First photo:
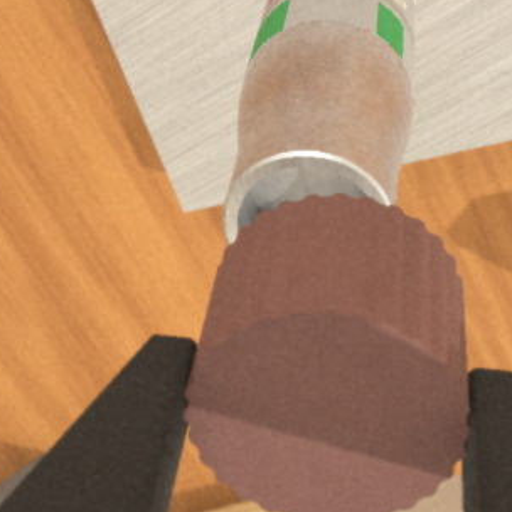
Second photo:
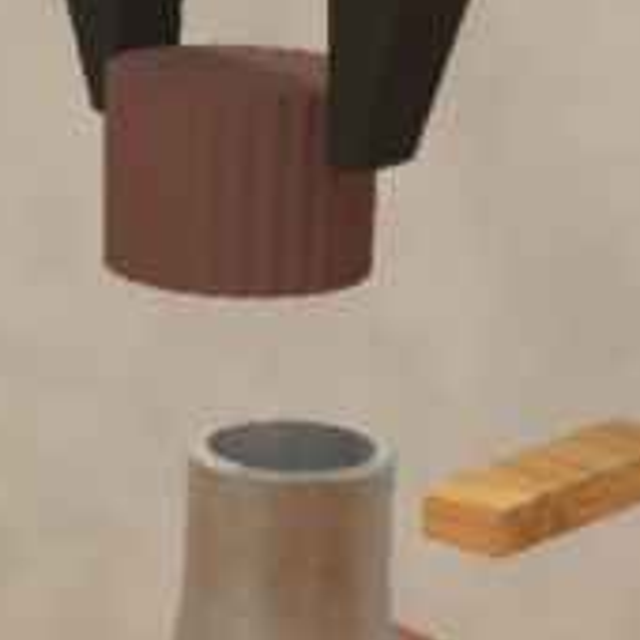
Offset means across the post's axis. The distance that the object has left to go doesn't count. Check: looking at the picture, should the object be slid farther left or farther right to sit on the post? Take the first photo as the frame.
Farther left

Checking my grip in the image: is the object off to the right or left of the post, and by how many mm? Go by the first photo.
Right, 4.2 mm

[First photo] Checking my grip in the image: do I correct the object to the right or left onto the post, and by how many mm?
Left, 4.2 mm

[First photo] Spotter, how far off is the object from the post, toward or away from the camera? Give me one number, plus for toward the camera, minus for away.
+3.9 mm
